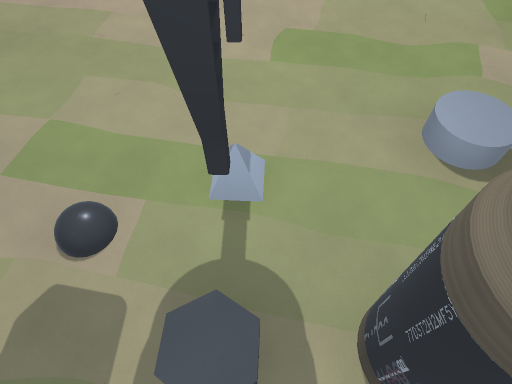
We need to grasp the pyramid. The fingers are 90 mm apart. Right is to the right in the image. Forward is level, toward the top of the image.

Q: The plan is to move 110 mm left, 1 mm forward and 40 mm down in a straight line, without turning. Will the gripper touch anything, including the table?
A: No
